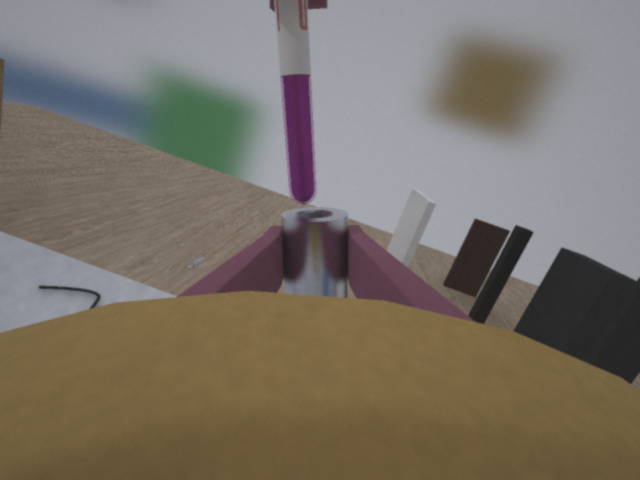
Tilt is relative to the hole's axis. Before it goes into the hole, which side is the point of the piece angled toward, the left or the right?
It's angled toward the right.
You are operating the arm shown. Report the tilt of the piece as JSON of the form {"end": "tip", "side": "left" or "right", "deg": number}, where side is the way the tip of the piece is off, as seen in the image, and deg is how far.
{"end": "tip", "side": "right", "deg": 2}
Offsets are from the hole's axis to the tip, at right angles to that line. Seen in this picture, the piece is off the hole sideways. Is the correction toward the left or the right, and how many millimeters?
Toward the right, 5 mm
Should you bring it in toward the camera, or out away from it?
In toward the camera
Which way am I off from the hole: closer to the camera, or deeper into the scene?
Deeper into the scene.
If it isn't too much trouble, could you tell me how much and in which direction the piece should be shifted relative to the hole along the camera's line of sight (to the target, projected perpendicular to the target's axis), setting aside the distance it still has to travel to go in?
10 mm toward the camera
